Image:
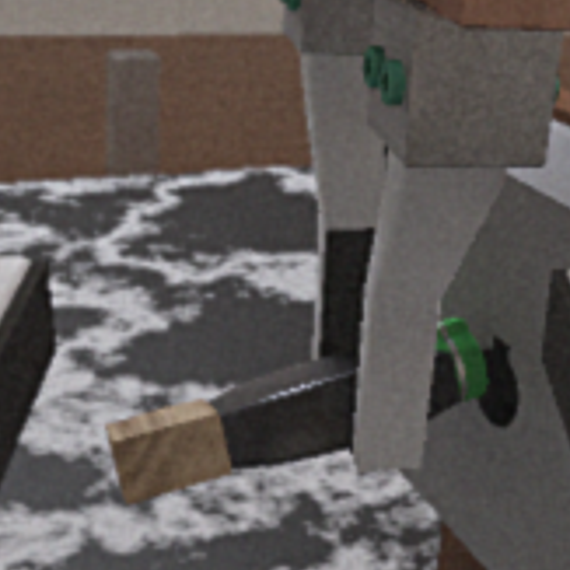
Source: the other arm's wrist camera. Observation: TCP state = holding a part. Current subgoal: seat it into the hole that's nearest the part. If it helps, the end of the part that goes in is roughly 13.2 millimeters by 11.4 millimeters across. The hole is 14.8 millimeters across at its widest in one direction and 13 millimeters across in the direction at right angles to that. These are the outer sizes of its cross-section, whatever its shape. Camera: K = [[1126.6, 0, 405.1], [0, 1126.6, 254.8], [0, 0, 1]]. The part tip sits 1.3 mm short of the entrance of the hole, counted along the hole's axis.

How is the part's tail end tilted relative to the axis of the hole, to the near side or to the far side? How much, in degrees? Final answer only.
Far side, 10°
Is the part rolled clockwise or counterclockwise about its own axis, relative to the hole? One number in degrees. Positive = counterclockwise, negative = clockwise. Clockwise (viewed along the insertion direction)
21
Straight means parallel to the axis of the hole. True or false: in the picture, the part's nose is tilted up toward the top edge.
True
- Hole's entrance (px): (495, 387)
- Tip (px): (472, 362)
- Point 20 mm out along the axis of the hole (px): (384, 407)
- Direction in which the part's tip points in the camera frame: [0.92, -0.23, 0.31]
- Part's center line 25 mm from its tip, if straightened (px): (332, 385)
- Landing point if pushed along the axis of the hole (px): (479, 361)
